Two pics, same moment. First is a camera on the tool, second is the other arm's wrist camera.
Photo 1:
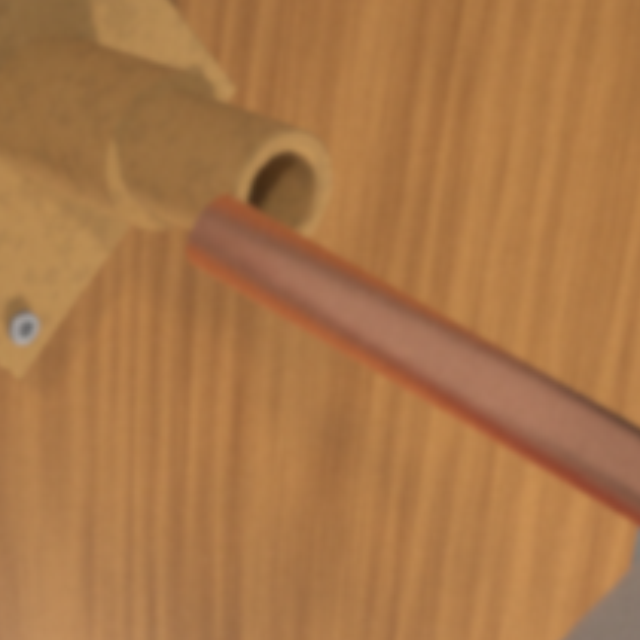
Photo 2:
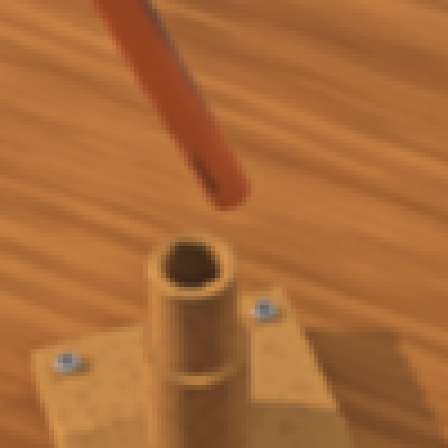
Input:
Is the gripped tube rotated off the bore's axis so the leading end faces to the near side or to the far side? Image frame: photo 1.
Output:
near side
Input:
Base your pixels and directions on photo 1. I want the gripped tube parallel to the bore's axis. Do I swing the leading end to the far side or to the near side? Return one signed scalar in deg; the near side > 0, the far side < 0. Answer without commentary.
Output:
-18
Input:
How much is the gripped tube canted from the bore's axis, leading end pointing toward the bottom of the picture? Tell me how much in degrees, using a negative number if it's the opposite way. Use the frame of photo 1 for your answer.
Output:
-6
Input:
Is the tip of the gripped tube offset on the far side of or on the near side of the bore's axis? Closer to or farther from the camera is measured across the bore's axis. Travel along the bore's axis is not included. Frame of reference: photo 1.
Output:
near side
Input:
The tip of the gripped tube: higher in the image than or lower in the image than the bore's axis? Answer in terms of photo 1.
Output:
lower
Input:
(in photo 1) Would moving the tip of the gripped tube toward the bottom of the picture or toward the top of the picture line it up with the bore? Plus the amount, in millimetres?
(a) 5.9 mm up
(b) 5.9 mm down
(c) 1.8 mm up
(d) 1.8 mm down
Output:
a
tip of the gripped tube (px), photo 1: (212, 229)
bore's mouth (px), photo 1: (284, 195)
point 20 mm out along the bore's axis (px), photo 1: (419, 249)
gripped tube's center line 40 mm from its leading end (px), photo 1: (555, 427)
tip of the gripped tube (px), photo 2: (228, 191)
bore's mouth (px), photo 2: (193, 264)
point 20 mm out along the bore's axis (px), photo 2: (190, 178)
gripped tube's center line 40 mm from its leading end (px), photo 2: (141, 38)
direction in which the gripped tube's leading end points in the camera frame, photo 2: [0.31, 0.57, 0.76]
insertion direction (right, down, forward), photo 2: [-0.01, 0.69, 0.72]
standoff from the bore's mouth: 4.3 mm
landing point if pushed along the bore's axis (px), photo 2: (228, 208)
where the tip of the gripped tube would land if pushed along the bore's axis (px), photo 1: (185, 218)
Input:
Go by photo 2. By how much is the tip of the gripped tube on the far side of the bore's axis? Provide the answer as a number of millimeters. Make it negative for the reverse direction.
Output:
11.9
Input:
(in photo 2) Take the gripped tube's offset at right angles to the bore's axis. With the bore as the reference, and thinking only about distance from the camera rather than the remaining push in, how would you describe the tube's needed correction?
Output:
Closer to the camera
